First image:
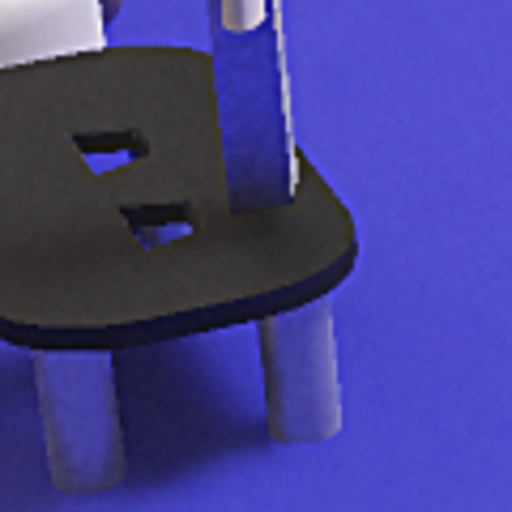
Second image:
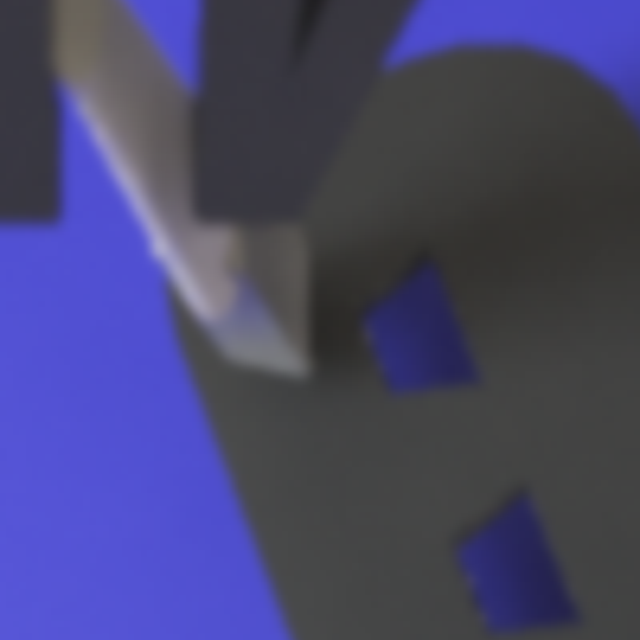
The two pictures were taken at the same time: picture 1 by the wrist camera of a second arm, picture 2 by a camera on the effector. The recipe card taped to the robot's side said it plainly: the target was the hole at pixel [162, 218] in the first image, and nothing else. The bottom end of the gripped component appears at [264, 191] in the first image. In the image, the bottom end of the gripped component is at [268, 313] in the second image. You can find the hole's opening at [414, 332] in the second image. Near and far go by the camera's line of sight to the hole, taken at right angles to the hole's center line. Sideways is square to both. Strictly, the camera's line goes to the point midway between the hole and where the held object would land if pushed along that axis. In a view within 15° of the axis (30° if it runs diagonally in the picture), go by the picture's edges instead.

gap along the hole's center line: 2 mm
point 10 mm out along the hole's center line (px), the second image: [381, 265]
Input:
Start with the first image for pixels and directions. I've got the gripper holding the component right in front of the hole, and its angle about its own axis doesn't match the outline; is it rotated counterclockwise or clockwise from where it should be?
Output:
It's rotated 19° clockwise from where it should be.
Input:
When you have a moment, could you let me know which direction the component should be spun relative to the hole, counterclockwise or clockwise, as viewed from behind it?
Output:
Counterclockwise
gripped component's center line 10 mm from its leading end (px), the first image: [249, 46]
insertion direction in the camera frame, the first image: [0.09, 0.80, 0.60]
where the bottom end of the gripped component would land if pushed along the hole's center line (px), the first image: [267, 218]
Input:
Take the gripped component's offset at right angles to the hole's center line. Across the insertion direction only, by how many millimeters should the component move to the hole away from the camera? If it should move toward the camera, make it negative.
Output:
+2 mm
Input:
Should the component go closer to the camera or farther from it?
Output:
Farther
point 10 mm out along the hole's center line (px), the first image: [144, 76]
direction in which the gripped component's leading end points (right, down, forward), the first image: [0.09, 0.80, 0.60]
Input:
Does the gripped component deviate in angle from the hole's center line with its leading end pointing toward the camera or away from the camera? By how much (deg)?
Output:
0°
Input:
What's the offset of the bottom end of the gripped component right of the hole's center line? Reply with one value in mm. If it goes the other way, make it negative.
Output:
7
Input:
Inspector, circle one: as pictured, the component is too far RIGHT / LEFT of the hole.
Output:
Right
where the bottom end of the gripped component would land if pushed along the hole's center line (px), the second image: [276, 325]
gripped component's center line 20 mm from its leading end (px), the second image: [174, 166]
